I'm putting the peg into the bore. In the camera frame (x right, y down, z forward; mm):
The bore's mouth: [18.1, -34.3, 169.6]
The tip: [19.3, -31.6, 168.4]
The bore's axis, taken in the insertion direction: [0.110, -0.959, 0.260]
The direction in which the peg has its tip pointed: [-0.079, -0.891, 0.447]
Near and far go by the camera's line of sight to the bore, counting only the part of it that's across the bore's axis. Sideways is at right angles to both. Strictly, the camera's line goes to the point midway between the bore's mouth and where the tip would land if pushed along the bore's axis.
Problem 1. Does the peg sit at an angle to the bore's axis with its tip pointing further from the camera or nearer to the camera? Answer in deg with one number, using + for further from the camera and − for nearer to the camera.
+11
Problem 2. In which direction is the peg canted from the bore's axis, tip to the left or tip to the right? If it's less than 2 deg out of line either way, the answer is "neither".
left
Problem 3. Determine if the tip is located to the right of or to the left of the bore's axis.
right
